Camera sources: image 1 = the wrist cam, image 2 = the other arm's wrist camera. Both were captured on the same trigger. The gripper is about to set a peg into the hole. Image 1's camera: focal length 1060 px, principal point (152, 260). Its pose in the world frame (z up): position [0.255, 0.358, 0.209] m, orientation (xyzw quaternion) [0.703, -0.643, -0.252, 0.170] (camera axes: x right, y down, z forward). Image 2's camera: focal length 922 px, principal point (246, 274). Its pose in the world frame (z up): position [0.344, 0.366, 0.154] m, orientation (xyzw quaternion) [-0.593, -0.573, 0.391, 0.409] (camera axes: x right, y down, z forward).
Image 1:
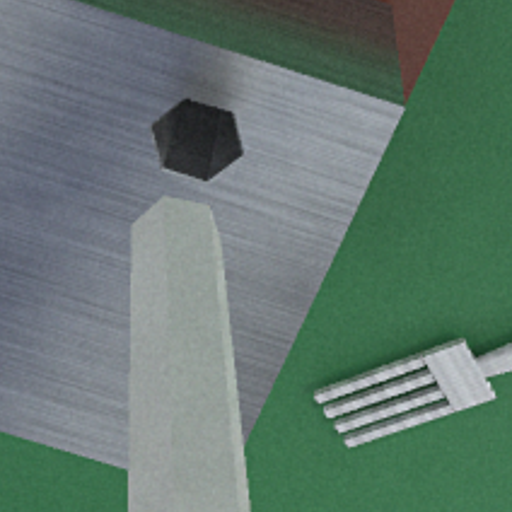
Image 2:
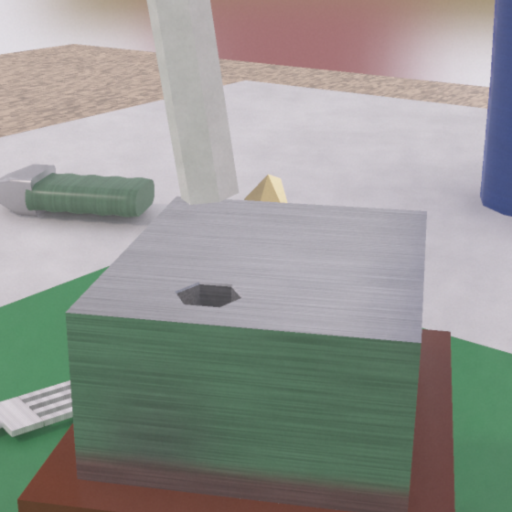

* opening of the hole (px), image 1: (196, 142)
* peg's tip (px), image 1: (176, 233)
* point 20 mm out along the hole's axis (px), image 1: (178, 228)
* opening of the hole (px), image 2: (209, 294)
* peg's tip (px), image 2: (209, 195)
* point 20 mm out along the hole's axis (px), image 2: (207, 185)
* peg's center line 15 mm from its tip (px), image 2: (196, 110)
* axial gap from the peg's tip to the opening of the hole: 17.6 mm
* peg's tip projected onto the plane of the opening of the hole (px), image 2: (210, 289)
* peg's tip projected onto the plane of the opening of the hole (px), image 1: (192, 157)

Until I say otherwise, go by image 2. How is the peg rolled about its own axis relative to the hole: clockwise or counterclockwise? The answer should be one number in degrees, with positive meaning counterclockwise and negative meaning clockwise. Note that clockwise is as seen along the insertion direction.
+2

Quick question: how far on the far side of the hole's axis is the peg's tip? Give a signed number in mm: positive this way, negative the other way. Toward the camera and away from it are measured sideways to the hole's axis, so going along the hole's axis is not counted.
+2.2

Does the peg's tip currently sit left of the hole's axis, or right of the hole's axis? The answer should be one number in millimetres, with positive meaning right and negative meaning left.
+0.3

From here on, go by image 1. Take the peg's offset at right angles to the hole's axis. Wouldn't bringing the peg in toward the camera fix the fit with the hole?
Yes

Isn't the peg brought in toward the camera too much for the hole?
No
